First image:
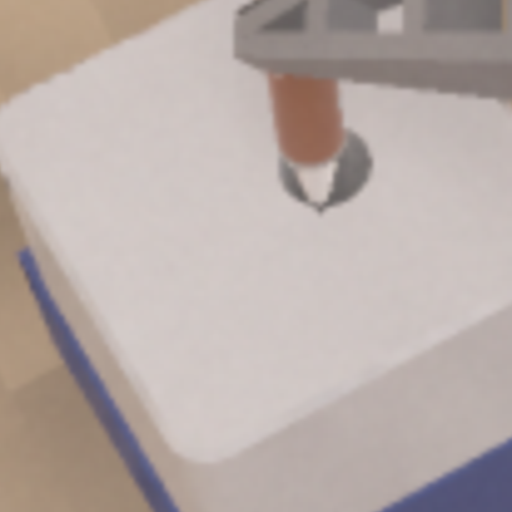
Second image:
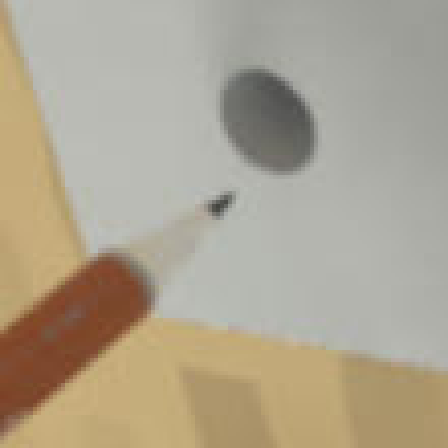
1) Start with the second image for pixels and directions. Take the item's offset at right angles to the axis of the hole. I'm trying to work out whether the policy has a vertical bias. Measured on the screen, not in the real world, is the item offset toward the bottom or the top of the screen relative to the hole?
Bottom

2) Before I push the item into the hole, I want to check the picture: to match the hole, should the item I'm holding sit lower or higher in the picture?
higher

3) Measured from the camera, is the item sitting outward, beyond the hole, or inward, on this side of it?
Outward

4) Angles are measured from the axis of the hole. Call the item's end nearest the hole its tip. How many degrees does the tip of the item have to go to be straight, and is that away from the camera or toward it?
3°, toward the camera

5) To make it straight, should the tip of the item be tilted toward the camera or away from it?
The tip should be tilted 3° toward the camera.

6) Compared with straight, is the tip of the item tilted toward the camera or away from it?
The tip is tilted 3° away from the camera.
